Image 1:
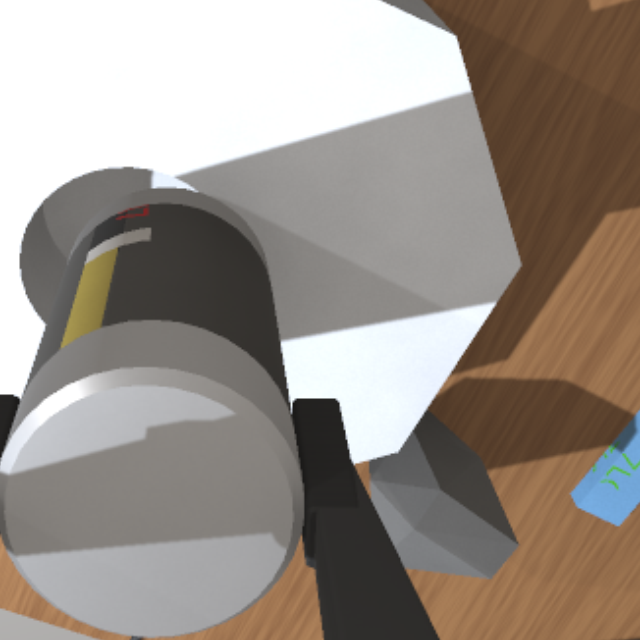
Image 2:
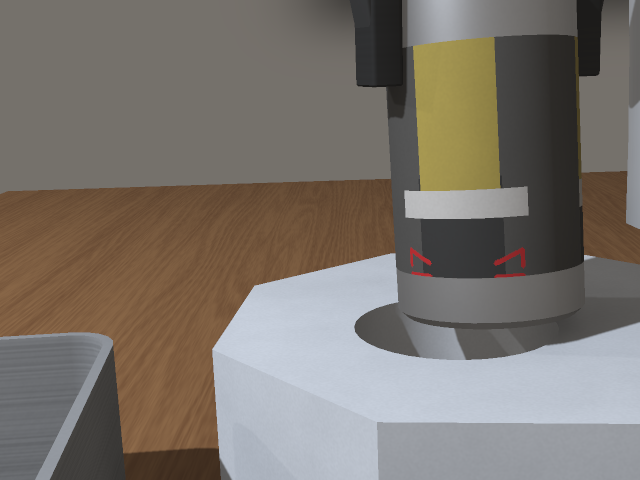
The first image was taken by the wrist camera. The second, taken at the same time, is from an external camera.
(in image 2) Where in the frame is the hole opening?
[454, 325]
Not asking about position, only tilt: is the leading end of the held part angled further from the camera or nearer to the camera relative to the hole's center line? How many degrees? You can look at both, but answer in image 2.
nearer, 5 degrees
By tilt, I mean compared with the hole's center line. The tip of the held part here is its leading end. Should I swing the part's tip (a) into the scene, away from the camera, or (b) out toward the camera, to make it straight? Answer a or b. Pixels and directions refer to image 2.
a
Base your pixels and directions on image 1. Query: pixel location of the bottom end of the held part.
[168, 280]
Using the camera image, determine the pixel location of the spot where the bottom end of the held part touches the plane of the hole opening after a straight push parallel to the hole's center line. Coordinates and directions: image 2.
[490, 321]
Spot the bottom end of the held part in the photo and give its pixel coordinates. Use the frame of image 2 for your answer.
[490, 309]
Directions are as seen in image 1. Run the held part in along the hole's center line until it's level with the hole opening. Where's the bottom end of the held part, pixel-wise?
[168, 273]
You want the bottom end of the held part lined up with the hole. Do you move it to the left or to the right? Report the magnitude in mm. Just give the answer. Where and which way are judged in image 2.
left, 9.5 mm
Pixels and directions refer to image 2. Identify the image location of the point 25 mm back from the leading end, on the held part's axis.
[486, 218]
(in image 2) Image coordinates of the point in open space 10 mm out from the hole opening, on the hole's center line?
[454, 289]
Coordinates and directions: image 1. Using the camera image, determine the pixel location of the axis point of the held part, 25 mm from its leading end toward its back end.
[164, 327]
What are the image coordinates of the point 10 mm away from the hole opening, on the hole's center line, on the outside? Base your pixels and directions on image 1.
[125, 288]
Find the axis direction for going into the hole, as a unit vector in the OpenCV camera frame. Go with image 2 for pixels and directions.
[0.04, 0.98, 0.21]
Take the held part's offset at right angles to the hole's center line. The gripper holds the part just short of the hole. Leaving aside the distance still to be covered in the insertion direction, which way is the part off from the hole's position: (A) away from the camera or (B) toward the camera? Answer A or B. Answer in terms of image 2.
A
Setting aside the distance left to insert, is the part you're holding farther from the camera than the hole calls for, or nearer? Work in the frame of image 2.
Farther
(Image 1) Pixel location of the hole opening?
[128, 267]
